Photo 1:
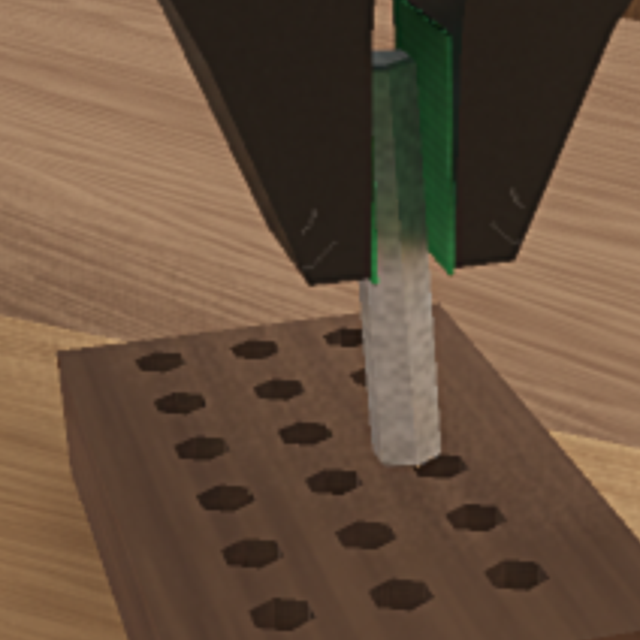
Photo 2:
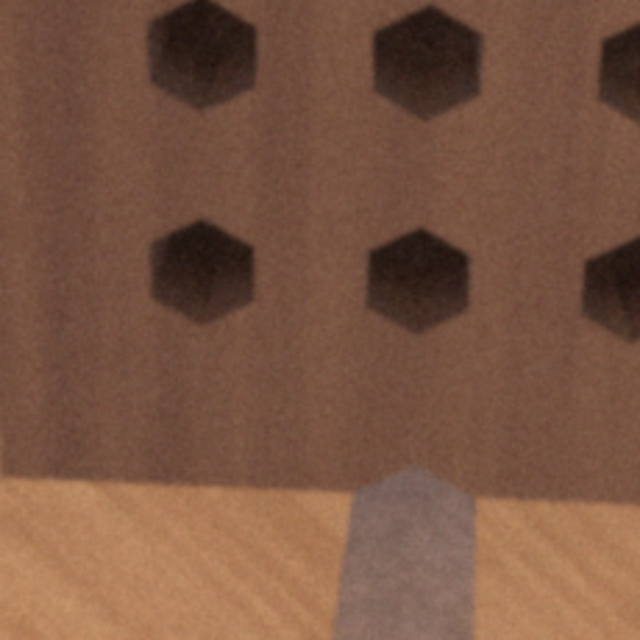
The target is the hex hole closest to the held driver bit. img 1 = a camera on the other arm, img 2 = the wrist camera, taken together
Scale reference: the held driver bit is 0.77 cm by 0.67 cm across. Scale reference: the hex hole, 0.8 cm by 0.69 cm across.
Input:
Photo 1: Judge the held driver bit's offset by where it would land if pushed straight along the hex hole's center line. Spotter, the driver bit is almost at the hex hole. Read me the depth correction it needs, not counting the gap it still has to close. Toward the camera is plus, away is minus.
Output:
-4 mm

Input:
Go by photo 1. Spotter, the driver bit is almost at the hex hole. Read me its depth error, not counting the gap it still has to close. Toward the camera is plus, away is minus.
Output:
+4 mm

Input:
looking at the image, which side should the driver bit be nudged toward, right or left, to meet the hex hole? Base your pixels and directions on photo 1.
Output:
left

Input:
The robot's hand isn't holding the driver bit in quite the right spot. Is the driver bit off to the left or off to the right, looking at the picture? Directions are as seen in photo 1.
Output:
It's off to the right.

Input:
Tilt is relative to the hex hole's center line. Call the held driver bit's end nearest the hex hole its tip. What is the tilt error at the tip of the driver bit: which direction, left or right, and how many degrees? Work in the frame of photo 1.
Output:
Right, 2.6°
